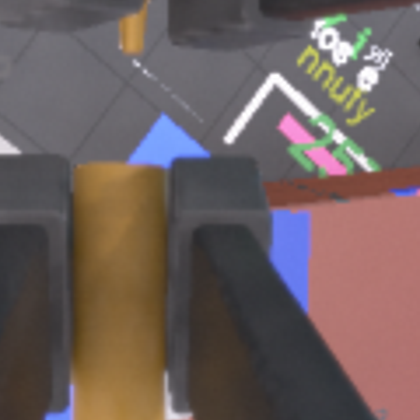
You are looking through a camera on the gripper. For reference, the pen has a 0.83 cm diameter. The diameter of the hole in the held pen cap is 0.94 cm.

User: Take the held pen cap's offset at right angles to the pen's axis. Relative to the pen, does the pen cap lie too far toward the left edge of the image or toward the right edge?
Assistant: It lies too far toward the left edge.
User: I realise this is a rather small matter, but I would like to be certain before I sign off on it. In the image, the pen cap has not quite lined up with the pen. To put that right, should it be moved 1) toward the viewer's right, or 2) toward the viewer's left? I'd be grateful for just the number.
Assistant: 1
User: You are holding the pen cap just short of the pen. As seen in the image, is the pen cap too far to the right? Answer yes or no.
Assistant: No
